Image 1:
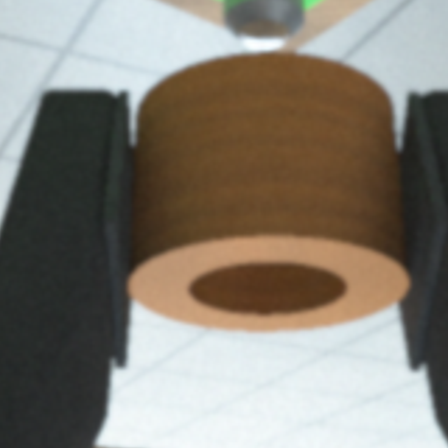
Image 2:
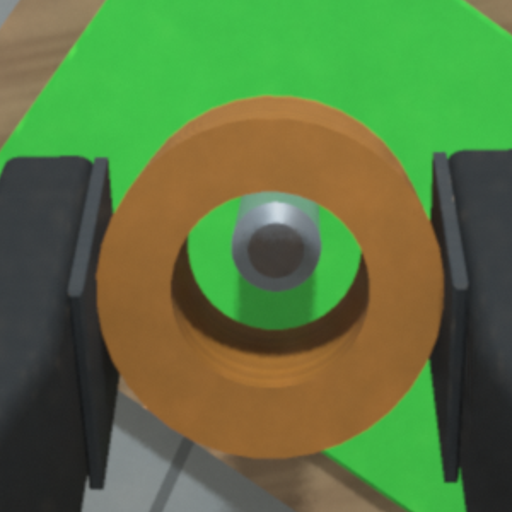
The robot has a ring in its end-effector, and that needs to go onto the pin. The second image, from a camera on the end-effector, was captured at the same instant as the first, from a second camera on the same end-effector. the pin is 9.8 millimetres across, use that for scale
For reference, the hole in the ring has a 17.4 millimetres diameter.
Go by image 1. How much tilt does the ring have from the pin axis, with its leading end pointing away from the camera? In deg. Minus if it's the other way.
0

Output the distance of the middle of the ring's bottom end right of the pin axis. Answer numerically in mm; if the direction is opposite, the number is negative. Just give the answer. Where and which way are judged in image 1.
-0.2

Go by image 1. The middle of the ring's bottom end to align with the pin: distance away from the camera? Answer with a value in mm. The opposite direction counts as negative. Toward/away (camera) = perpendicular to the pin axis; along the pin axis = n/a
-2.5

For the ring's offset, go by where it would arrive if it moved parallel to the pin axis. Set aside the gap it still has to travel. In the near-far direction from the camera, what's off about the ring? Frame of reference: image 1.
It's too far from the camera.

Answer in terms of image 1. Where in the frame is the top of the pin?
(264, 34)

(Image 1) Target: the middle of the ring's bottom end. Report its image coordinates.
(264, 119)

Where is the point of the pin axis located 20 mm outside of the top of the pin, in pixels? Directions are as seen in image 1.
(267, 186)

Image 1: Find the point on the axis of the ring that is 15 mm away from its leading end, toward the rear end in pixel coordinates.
(266, 237)

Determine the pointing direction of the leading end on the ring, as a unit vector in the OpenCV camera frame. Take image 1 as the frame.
[0.01, -0.90, 0.43]

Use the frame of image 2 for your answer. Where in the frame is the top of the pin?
(275, 250)

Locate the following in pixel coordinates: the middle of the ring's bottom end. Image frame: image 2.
(274, 245)

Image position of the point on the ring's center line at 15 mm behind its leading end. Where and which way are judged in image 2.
(271, 275)

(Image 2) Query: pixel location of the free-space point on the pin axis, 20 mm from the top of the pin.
(272, 290)

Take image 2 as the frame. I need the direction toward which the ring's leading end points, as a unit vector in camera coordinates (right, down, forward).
[-0.02, -0.12, 0.99]

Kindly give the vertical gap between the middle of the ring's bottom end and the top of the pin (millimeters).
10.1

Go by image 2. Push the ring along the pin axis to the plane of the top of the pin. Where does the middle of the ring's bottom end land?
(276, 227)

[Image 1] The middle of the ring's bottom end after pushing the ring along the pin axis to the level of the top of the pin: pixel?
(262, 45)
